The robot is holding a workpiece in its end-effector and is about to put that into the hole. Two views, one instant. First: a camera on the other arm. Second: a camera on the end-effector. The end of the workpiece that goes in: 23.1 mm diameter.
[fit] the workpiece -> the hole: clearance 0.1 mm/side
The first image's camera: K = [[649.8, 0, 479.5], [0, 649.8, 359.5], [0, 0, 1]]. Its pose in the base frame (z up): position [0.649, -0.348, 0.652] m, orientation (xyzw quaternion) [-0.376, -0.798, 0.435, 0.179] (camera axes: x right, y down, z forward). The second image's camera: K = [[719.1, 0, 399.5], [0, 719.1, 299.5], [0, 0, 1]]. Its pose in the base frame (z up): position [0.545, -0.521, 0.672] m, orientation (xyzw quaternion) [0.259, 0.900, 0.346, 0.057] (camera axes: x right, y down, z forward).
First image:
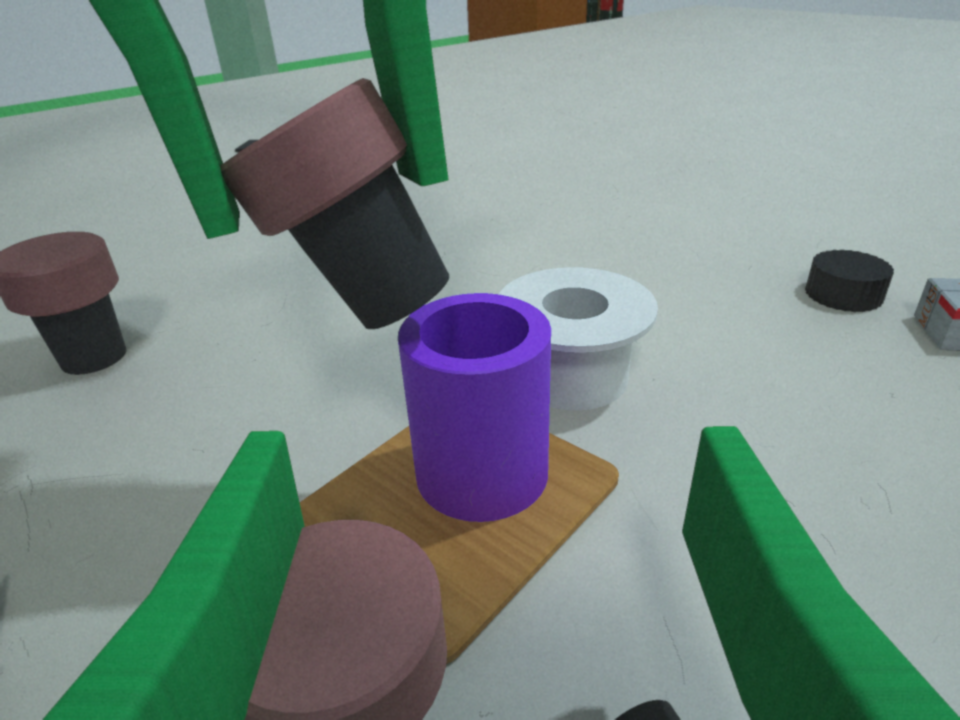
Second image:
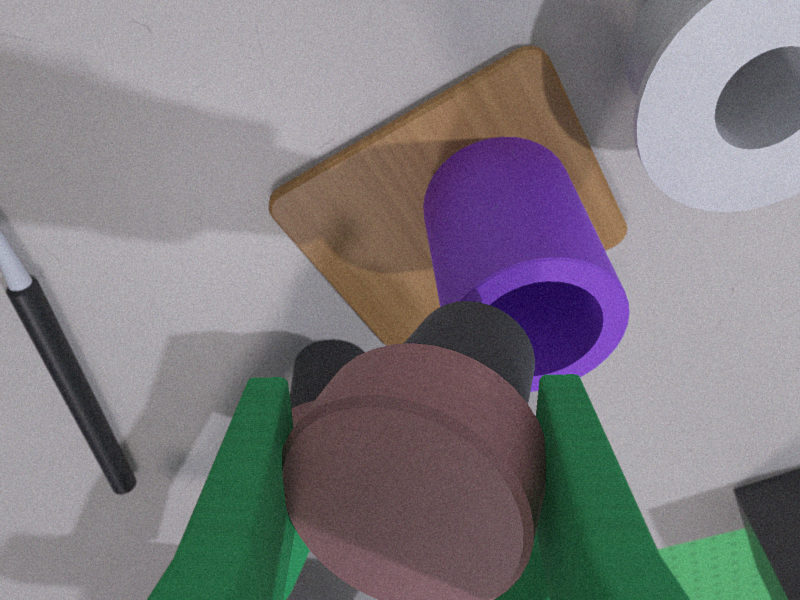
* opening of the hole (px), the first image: (474, 328)
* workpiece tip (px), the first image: (406, 299)
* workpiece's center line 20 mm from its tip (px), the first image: (351, 215)
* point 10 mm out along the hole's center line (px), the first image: (472, 286)
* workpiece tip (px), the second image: (473, 356)
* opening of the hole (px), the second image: (538, 331)
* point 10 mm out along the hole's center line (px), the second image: (551, 372)
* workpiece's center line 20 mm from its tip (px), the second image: (440, 424)
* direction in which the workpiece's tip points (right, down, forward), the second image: [0.32, -0.41, 0.85]
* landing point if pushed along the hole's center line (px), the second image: (465, 323)
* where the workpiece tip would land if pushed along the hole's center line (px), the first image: (410, 334)
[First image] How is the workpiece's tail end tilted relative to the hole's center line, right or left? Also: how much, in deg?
26° left
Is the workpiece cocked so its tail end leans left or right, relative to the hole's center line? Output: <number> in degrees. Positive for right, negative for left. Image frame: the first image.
-26
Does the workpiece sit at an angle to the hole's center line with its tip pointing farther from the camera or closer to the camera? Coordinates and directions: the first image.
closer
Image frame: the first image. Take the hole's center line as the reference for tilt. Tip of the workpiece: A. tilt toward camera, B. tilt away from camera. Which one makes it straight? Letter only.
B
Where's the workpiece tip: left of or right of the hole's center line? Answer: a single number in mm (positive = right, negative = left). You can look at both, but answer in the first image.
-13.6
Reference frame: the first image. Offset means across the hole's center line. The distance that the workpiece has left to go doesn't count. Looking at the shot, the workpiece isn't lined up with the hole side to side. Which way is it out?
Left
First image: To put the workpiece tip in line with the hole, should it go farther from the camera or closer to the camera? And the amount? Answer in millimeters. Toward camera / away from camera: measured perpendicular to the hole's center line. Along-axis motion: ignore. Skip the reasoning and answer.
0.1 mm farther
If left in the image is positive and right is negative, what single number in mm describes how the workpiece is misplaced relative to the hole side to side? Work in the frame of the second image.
+11.9 mm
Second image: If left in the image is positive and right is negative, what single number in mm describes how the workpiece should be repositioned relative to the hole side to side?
-11.9 mm
